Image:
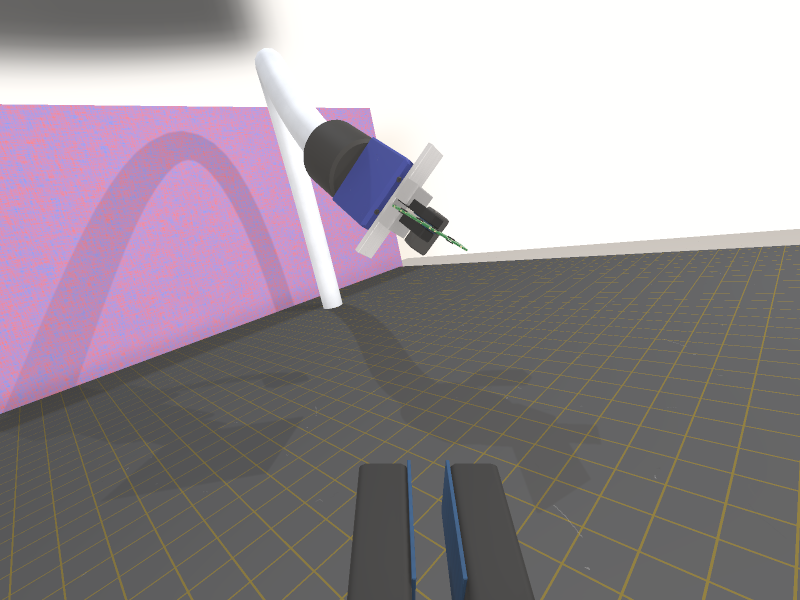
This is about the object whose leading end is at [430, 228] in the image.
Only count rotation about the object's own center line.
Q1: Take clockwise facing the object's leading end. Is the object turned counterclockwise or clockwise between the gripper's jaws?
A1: Counterclockwise

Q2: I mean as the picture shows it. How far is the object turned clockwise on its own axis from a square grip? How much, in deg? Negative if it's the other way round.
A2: -5

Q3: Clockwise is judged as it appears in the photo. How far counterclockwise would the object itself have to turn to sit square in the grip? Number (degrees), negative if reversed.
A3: -5
